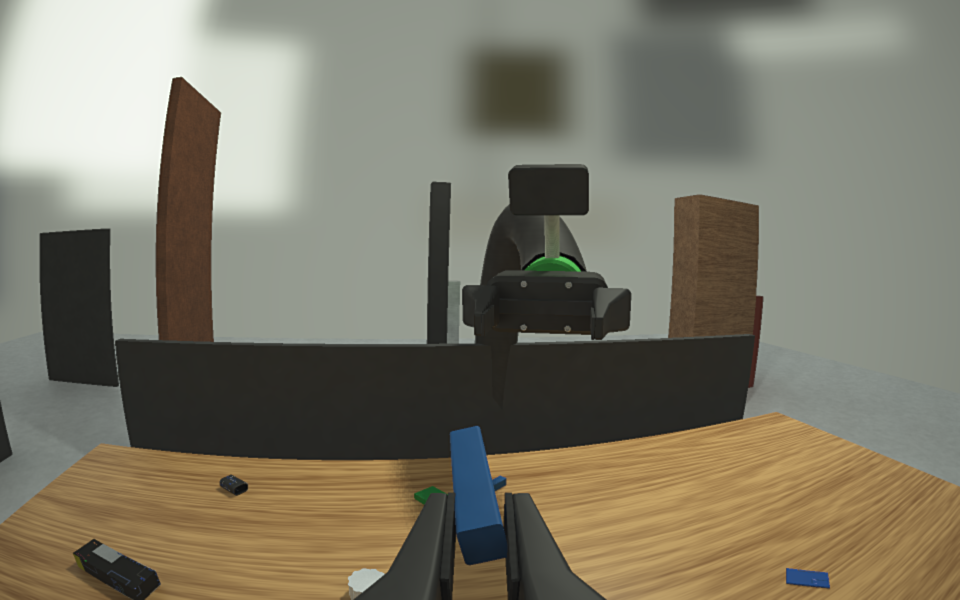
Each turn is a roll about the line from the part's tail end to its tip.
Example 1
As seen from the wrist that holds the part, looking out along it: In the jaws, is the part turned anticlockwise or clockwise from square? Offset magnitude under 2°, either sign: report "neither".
Anticlockwise
